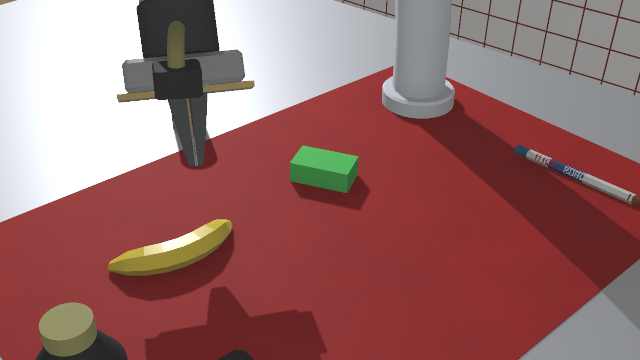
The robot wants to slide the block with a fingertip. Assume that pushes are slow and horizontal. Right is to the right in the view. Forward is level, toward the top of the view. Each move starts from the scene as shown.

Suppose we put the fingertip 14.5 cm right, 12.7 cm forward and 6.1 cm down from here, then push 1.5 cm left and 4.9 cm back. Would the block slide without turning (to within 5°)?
No

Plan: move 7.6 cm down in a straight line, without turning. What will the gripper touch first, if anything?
The table

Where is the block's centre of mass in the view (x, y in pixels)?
(324, 168)

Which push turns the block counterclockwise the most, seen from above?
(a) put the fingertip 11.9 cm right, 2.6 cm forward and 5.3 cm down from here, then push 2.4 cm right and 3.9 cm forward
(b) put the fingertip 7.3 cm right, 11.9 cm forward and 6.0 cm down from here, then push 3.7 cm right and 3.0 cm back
(a)

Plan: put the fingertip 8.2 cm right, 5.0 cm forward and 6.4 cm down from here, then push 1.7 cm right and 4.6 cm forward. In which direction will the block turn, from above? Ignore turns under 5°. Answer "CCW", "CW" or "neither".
CW

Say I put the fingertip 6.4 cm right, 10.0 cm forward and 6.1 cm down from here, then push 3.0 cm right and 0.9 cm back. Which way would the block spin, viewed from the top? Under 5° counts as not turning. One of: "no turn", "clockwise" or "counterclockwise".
no turn
